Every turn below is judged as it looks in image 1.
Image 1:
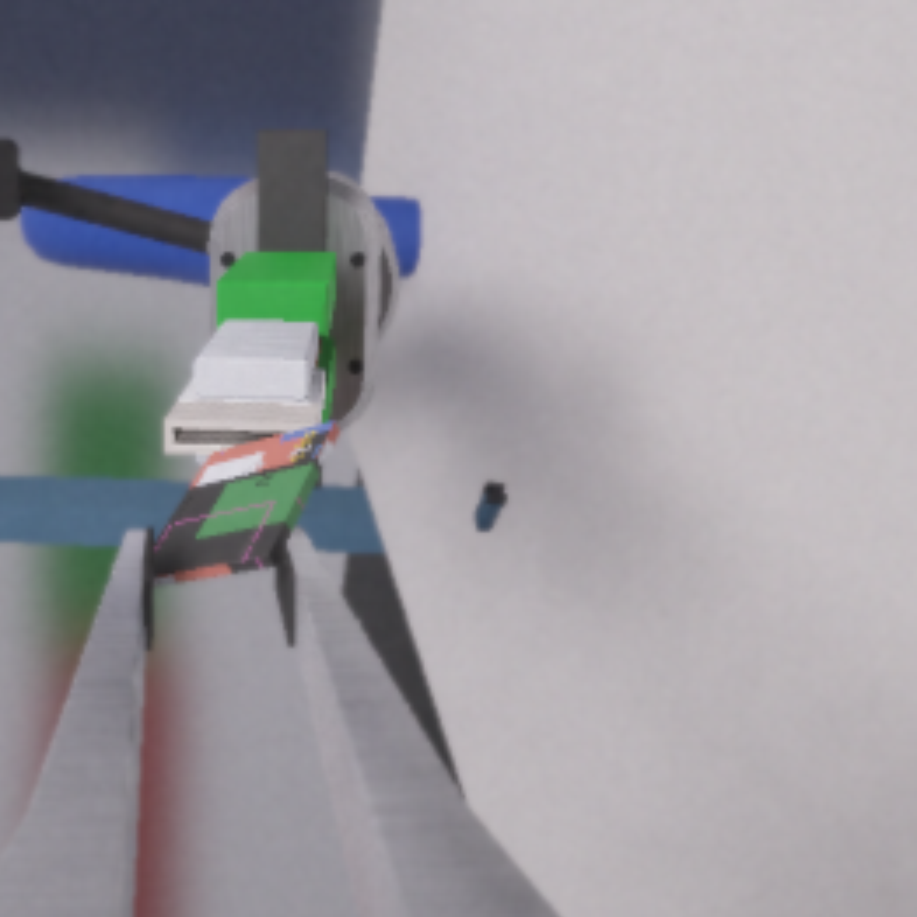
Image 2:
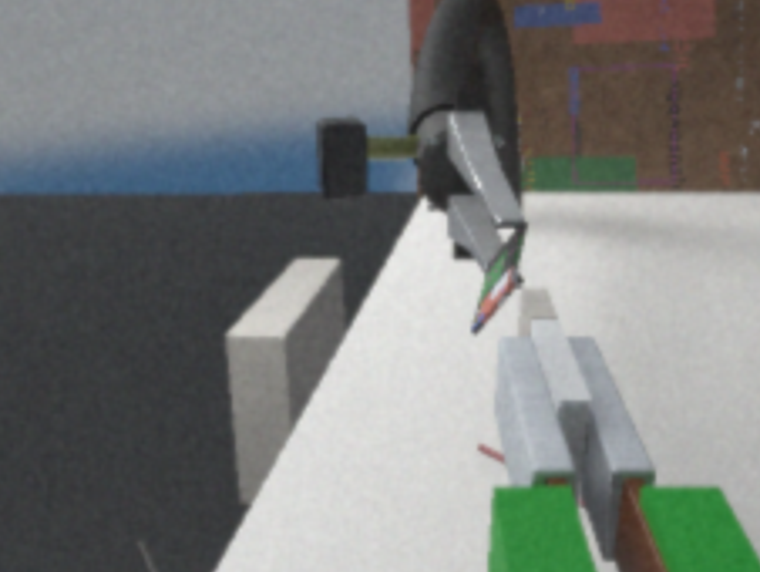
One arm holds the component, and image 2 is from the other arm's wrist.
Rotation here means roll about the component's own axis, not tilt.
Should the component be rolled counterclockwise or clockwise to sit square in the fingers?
clockwise
